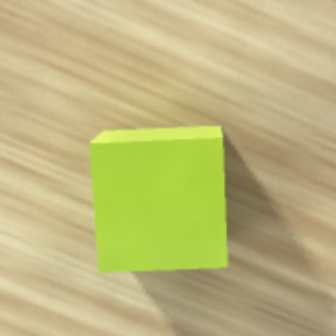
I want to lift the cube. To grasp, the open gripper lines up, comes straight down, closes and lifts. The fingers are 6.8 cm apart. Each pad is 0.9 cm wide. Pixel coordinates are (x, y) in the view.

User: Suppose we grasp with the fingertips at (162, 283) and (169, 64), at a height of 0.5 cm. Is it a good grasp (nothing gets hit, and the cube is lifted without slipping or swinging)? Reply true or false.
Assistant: true
